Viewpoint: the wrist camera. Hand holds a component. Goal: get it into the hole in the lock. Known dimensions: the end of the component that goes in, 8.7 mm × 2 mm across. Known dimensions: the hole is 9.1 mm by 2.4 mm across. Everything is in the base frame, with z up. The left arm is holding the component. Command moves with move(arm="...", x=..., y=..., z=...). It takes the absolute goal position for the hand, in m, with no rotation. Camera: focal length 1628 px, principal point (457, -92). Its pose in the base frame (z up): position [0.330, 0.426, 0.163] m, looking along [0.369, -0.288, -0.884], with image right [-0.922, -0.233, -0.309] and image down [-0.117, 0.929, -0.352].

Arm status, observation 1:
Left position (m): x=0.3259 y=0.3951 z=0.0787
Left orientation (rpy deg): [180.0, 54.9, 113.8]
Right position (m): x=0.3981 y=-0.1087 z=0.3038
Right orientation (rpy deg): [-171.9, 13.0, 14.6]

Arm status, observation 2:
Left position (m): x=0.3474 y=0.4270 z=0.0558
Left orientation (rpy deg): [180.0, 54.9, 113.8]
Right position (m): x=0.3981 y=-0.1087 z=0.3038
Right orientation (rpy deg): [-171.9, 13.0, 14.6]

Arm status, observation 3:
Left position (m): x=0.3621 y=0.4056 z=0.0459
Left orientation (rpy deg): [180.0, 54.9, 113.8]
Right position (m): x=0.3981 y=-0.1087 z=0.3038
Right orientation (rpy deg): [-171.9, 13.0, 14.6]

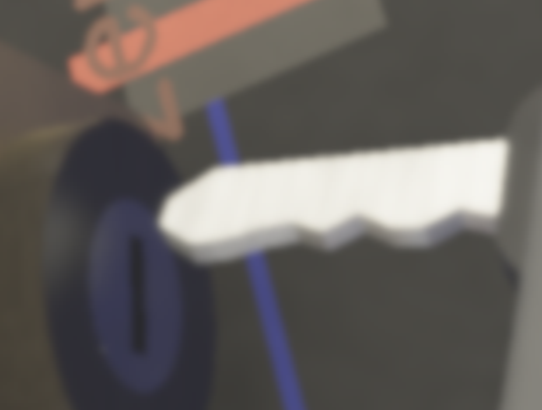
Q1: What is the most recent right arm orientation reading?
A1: [-171.9, 13.0, 14.6]

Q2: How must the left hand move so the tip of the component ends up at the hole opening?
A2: move(arm="left", x=0.3639, y=0.4114, z=0.0443)
